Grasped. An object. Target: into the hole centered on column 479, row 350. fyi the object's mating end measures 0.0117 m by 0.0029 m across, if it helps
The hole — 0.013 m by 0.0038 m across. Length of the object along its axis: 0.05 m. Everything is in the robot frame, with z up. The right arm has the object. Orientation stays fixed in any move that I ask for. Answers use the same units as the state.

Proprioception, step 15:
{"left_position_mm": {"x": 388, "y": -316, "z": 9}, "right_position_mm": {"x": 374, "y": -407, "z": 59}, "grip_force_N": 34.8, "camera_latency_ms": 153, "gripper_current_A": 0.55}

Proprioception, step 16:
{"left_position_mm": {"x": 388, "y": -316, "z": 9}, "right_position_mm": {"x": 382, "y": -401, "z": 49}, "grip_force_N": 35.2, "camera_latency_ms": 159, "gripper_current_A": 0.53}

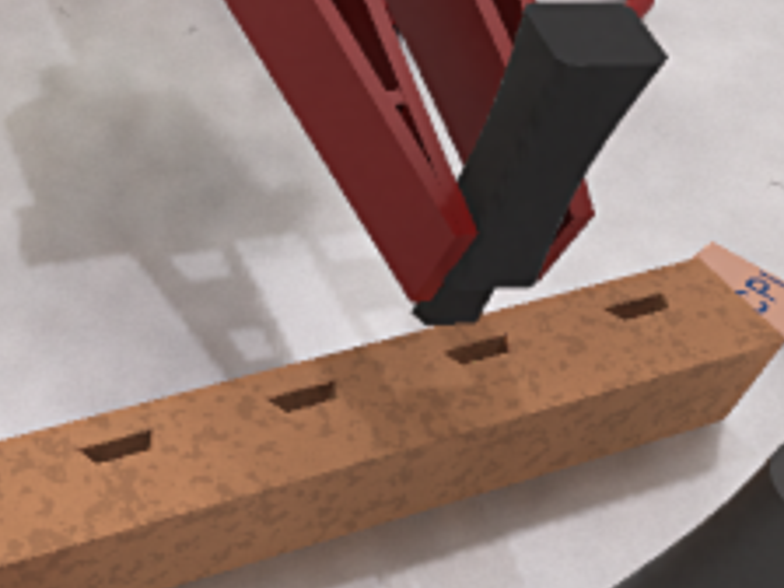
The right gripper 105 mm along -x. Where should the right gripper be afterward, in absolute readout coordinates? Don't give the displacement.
{"x": 277, "y": -401, "z": 49}

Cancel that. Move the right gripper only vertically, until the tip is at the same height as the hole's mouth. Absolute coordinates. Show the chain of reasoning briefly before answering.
Now at {"x": 382, "y": -401, "z": 49}
Move by {"x": 0, "y": 0, "z": -12}
x: 382 + 0 = 382
y: -401 + 0 = -401
z: 49 - 12 = 37
=> {"x": 382, "y": -401, "z": 37}

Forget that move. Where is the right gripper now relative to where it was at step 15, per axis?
{"x": 8, "y": 6, "z": -10}
